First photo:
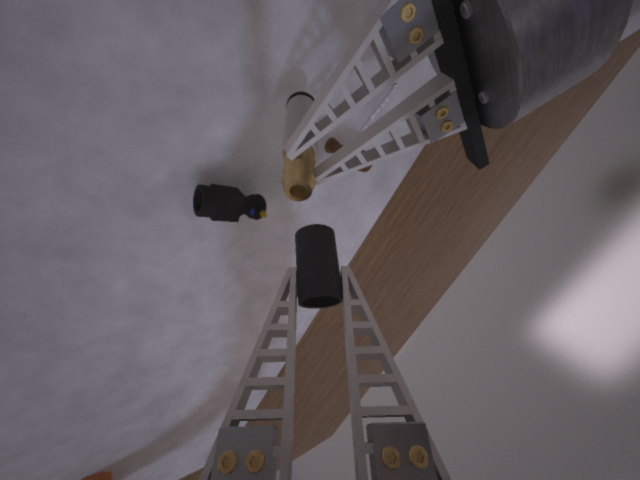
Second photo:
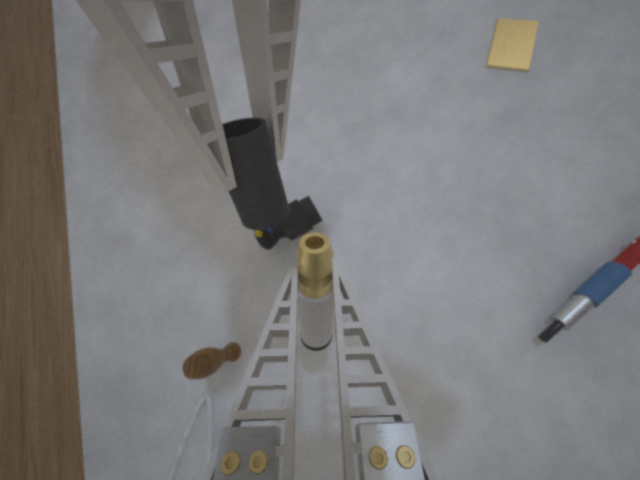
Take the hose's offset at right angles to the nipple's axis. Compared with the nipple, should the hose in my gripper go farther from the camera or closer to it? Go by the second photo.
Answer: It should go closer to the camera.
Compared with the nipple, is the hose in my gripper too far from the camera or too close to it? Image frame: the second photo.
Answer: It's too far from the camera.
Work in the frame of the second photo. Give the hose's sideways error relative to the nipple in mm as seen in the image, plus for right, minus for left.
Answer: -19.0 mm
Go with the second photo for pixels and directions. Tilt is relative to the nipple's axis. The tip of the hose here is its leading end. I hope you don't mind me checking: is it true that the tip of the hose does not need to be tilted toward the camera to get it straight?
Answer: Yes
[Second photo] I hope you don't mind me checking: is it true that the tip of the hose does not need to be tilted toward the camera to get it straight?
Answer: Yes
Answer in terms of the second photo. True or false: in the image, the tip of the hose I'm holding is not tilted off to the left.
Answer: True
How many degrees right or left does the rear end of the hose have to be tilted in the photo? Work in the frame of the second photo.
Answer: 8° right.
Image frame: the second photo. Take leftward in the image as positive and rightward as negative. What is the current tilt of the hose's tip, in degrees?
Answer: -8°
